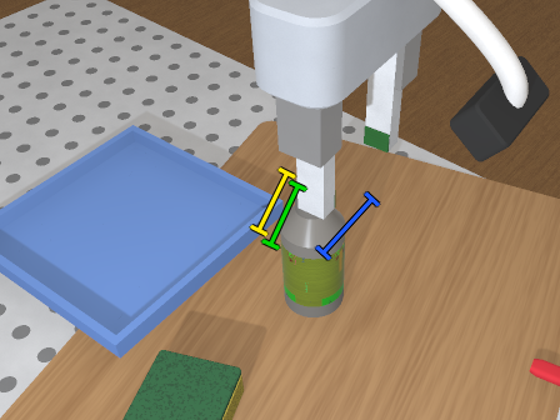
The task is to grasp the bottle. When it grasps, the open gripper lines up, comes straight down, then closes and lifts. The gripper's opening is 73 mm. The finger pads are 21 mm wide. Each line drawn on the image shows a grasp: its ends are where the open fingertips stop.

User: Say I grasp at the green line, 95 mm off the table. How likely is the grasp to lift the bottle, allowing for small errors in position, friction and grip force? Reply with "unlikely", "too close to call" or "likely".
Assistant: unlikely
